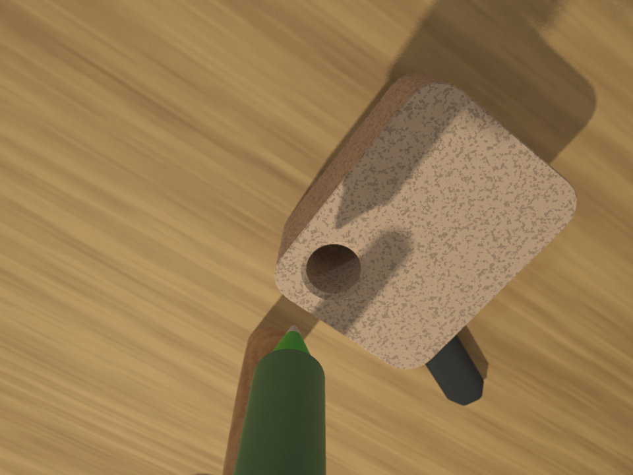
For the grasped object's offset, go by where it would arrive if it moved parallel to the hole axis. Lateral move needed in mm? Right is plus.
10.9 mm

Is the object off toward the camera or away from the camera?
away from the camera
